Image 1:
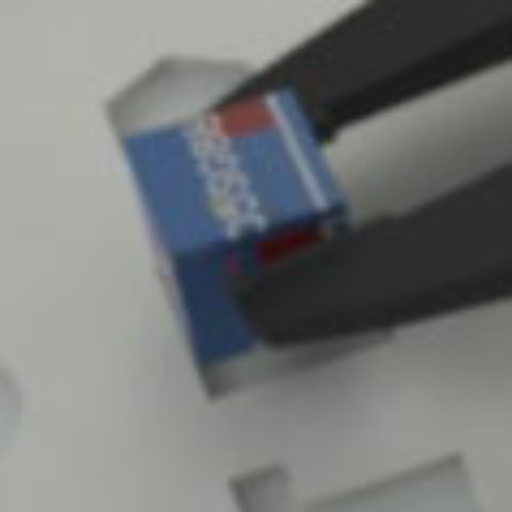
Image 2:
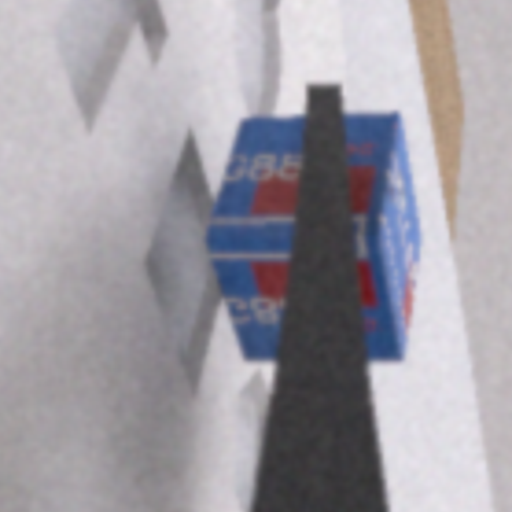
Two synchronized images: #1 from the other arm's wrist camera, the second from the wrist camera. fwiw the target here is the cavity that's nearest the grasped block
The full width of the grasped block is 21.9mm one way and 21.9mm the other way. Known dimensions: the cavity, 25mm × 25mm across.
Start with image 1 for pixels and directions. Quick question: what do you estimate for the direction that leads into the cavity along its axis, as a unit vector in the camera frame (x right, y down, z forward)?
[0.01, 0.61, 0.79]
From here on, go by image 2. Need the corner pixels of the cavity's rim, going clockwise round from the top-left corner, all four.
(190, 124), (232, 260), (194, 399), (143, 264)
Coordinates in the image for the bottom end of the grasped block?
(240, 239)
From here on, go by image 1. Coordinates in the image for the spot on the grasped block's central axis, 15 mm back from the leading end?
(239, 203)
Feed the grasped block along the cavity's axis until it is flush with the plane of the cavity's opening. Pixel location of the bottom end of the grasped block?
(266, 319)
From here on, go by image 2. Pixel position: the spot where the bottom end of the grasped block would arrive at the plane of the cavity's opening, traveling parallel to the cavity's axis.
(191, 240)
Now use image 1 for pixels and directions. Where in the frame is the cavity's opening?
(274, 303)
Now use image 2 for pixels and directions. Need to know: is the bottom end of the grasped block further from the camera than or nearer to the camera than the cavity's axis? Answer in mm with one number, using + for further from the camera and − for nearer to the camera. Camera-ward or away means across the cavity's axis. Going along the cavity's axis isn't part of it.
0
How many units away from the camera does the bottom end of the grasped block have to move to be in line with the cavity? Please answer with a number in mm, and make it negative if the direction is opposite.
0
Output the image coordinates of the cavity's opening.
(192, 262)
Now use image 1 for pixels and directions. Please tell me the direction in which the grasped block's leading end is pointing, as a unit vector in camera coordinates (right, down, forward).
[0.01, 0.61, 0.79]
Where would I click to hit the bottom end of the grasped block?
(258, 285)
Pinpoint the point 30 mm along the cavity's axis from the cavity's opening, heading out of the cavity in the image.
(237, 137)
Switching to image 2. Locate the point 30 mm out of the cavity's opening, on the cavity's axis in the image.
(425, 259)
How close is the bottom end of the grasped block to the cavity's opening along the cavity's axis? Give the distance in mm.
7 mm
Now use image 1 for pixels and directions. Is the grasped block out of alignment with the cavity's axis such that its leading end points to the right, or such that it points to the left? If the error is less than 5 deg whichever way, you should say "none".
none
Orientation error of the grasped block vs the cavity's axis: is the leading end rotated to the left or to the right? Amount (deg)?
0 deg
